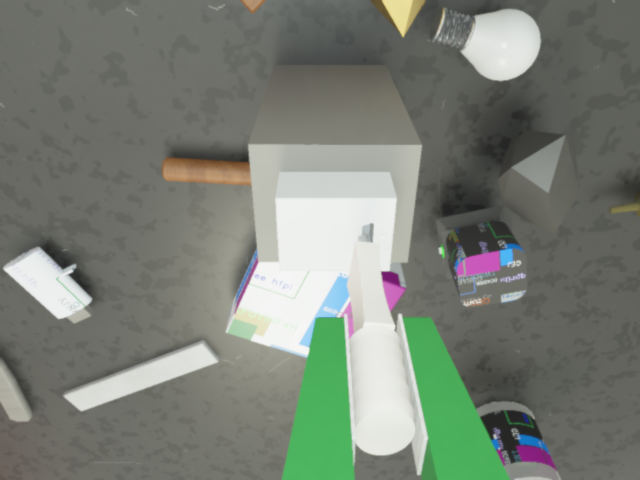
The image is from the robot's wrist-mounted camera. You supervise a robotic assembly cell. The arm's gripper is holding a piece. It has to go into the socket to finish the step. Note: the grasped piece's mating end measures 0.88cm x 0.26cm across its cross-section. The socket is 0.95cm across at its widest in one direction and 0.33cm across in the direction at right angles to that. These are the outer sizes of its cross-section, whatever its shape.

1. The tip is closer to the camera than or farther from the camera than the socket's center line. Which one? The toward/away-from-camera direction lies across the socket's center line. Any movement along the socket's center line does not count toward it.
farther
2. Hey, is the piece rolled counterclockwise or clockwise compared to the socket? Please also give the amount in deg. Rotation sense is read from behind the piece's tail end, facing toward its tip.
7 deg clockwise
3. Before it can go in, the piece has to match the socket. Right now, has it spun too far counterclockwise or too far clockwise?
clockwise
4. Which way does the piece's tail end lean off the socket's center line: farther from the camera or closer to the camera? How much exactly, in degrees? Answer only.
1 deg closer
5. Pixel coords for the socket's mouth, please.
x=367, y=237
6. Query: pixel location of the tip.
x=360, y=246
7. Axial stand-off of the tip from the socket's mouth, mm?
2.3 mm
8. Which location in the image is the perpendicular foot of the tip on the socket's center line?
x=368, y=241
